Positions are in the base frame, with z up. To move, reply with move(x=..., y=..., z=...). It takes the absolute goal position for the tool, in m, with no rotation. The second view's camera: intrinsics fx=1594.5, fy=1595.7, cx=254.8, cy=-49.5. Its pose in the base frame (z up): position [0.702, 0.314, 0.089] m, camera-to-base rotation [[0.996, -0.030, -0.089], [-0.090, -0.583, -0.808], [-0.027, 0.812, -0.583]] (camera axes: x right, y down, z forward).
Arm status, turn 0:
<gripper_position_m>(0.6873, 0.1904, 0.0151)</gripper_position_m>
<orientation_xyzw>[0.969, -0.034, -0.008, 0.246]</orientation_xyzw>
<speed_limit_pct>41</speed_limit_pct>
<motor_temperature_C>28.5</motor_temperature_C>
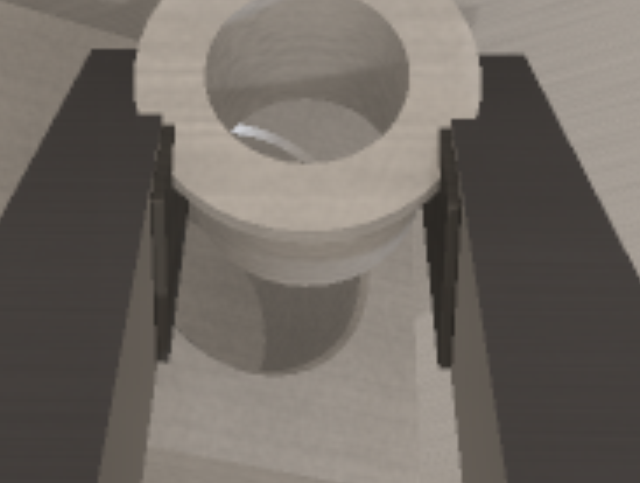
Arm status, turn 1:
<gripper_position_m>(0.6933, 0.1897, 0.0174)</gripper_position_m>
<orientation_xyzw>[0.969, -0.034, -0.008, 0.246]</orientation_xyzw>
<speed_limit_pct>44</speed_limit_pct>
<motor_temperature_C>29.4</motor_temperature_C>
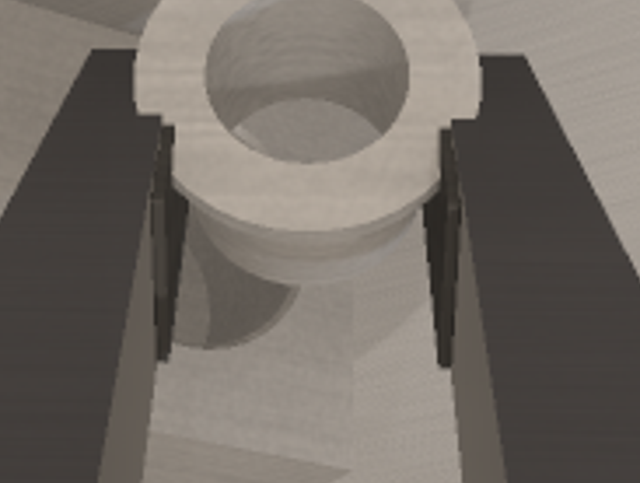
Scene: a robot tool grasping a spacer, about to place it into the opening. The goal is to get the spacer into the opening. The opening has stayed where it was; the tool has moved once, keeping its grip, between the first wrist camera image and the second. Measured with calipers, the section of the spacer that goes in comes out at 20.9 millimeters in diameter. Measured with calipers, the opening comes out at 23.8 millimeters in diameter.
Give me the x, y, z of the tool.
(0.6933, 0.1897, 0.0174)
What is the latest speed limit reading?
44%
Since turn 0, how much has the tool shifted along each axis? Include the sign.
(0.0060, -0.0007, 0.0023)
